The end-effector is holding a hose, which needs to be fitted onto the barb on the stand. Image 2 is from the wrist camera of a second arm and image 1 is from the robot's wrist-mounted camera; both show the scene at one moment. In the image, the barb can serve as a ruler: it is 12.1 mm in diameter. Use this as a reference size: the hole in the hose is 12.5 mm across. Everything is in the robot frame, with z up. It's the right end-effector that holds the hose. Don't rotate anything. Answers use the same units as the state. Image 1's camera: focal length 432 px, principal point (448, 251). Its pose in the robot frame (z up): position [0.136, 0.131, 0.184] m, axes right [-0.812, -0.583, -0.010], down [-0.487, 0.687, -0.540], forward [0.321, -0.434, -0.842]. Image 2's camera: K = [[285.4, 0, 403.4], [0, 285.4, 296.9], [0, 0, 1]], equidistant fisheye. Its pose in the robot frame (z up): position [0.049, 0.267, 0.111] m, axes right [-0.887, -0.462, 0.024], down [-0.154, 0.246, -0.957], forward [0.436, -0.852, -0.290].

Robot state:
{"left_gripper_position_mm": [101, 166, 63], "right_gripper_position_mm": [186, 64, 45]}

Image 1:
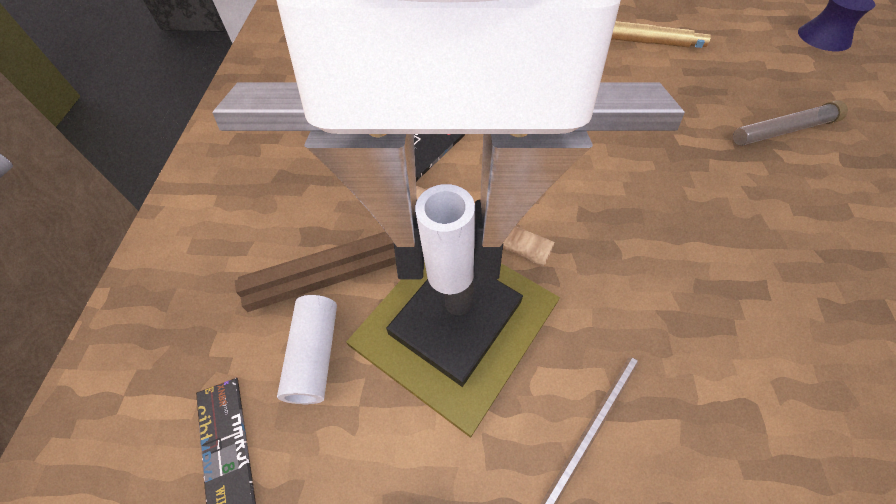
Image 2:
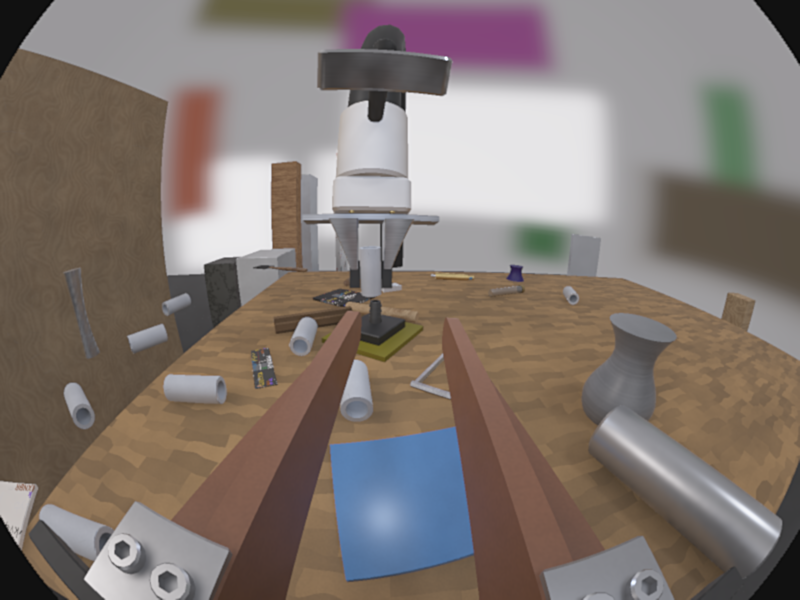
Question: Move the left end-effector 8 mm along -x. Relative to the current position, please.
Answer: [-8, 0, 0]

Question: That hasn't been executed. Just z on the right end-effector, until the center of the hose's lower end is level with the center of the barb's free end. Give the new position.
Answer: [186, 64, 38]
